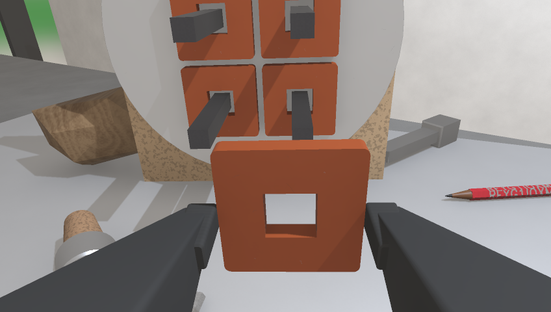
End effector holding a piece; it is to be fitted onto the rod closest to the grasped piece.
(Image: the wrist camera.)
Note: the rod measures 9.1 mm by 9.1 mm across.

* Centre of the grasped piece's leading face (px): (290, 203)
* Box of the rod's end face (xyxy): [291, 127, 313, 147]
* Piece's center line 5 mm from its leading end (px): (290, 213)
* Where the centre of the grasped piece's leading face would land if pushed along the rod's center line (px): (290, 137)
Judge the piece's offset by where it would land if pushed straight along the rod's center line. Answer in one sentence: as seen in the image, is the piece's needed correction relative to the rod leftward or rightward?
Its needed correction is rightward.
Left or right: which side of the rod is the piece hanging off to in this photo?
left
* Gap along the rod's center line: 50.9 mm
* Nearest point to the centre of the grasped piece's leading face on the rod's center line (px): (307, 203)
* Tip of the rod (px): (302, 137)
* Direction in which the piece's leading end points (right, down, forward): [0.04, -0.44, 0.90]
